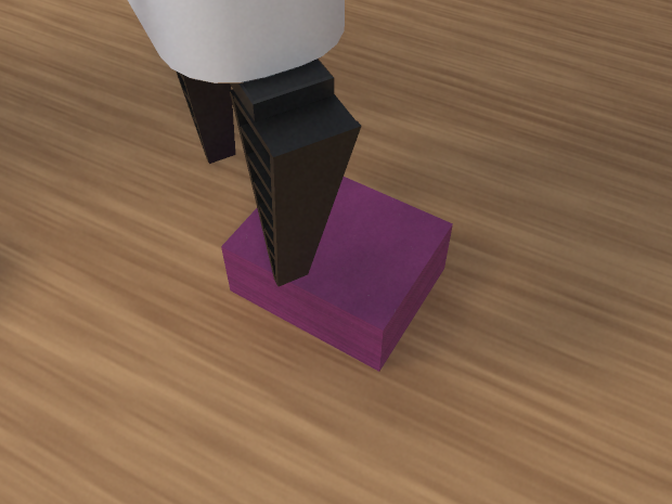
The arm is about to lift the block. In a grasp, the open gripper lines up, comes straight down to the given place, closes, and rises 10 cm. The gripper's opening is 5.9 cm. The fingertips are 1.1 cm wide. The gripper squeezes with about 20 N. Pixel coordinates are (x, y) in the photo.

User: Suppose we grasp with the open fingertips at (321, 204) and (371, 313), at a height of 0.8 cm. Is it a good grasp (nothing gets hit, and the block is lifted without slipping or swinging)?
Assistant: No.
